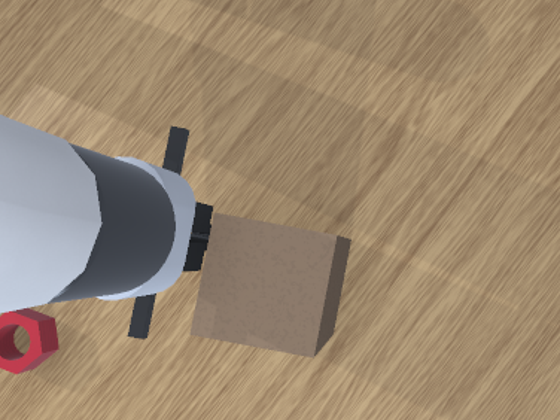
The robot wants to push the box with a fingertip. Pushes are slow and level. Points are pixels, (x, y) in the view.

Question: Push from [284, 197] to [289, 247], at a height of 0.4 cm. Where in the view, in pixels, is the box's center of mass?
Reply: [281, 280]

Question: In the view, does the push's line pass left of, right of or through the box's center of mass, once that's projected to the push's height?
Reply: Through it

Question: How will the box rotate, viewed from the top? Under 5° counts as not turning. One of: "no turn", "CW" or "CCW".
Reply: no turn
